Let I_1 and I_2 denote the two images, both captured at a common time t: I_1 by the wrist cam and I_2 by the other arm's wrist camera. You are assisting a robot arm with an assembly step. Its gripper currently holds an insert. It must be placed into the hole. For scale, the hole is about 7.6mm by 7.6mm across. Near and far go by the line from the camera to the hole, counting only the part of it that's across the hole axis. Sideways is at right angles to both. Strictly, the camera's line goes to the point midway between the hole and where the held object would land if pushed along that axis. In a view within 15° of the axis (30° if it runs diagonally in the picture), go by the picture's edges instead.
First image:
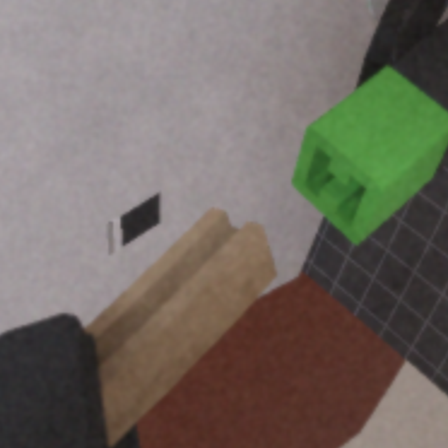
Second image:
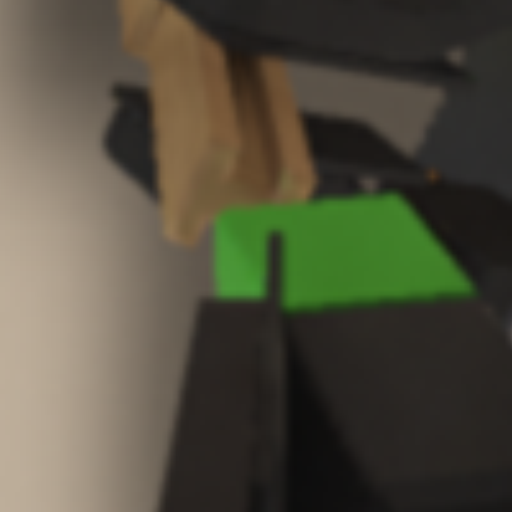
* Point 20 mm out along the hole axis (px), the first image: (203, 288)

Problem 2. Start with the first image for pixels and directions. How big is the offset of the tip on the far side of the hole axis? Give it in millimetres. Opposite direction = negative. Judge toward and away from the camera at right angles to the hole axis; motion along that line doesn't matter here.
1.4

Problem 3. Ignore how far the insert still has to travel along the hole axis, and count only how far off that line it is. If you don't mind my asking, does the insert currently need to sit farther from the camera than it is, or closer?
closer
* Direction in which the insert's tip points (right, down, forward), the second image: [0.10, 0.51, -0.86]
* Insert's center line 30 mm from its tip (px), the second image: (214, 60)
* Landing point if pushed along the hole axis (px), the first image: (321, 181)
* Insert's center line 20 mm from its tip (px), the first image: (117, 368)
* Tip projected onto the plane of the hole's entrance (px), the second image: (280, 281)
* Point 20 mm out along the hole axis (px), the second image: (242, 180)
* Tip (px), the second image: (240, 212)

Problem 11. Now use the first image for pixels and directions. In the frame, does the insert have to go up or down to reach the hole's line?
It has to go down in the frame.

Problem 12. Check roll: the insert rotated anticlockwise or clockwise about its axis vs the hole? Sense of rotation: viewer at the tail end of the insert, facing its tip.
Anticlockwise

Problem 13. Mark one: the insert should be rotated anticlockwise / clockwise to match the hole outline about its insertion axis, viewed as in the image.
clockwise
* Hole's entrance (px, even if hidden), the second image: (310, 292)

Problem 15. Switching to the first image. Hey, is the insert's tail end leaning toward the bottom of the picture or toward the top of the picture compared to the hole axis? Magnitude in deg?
Down, 8°
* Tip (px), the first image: (247, 238)
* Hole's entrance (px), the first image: (333, 186)

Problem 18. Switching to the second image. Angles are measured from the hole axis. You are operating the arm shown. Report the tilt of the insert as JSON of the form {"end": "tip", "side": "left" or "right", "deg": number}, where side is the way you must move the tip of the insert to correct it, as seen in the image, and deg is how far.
{"end": "tip", "side": "right", "deg": 8}

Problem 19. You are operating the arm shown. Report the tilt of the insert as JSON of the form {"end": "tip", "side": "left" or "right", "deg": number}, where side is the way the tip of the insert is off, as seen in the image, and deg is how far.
{"end": "tip", "side": "left", "deg": 8}

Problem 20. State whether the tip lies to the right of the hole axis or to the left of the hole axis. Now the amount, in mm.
Left, 1.2 mm

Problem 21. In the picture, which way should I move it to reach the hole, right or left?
right
